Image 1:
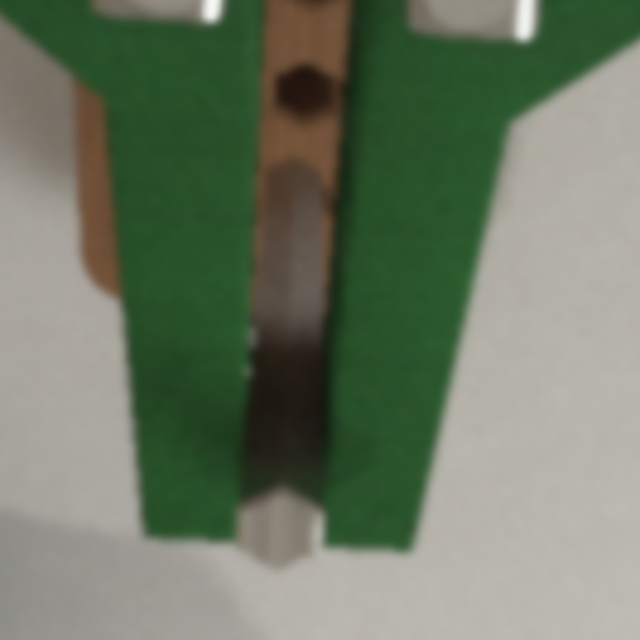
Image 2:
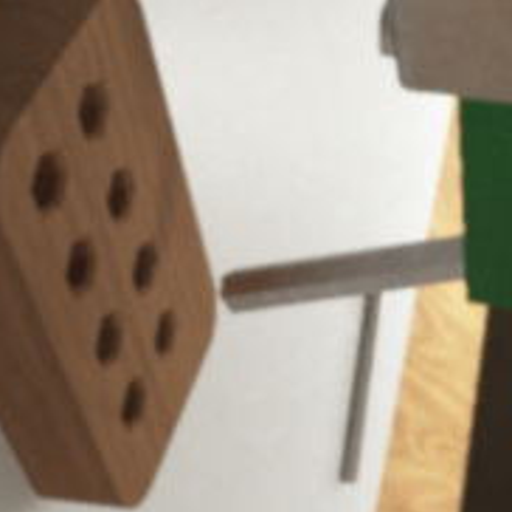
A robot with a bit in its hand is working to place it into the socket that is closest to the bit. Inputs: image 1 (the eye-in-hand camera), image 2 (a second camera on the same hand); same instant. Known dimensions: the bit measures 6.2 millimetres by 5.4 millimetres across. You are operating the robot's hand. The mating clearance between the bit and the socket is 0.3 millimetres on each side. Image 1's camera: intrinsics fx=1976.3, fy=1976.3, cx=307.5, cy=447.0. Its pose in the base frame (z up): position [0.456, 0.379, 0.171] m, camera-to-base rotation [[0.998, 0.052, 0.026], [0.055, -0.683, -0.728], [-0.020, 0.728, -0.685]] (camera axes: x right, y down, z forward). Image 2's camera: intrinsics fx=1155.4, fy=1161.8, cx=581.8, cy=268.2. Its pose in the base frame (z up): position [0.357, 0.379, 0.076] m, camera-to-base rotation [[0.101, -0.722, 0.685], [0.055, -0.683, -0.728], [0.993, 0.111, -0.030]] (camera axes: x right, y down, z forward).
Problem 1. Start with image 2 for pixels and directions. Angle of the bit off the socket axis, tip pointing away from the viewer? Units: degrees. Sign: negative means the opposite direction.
16.3

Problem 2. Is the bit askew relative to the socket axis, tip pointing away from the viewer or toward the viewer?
away

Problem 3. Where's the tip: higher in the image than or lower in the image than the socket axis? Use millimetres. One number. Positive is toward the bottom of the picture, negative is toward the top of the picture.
1.8

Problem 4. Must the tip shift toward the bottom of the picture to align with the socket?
no

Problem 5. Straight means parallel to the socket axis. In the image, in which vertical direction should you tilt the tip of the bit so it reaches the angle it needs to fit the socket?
Up

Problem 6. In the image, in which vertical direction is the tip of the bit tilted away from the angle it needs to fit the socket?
Down

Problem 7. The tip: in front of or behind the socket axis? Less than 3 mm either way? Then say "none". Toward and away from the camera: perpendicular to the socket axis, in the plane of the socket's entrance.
none

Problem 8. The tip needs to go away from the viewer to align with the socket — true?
no

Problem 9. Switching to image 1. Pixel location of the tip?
(293, 185)

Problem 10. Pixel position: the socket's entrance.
(303, 94)

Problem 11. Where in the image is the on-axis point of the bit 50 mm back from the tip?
(284, 407)

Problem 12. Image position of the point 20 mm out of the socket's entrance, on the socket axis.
(298, 227)

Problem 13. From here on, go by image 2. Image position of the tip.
(230, 291)

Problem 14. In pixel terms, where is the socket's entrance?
(145, 268)

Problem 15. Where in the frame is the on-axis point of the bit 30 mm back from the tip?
(430, 262)

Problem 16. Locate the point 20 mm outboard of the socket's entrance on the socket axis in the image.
(290, 285)

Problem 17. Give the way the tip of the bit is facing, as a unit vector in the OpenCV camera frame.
[-0.95, 0.13, 0.29]

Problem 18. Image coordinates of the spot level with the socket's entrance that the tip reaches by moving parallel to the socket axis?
(146, 282)

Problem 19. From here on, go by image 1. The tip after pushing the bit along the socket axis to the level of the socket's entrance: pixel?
(296, 110)

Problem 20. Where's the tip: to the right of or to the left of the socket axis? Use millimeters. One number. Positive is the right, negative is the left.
-0.7
